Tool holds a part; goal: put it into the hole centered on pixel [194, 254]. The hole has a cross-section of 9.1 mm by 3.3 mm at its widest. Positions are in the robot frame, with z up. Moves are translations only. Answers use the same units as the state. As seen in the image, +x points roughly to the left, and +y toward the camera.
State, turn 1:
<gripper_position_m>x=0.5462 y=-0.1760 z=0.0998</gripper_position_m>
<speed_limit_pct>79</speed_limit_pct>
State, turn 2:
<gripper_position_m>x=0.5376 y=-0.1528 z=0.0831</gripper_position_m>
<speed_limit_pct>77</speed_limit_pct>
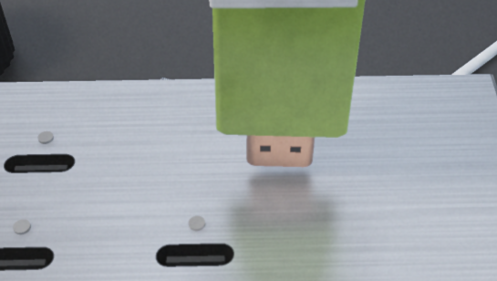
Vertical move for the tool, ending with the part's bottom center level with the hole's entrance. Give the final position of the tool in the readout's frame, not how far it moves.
x=0.5376 y=-0.1528 z=0.0814

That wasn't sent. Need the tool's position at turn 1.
x=0.5462 y=-0.1760 z=0.0998

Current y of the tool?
-0.1528 m
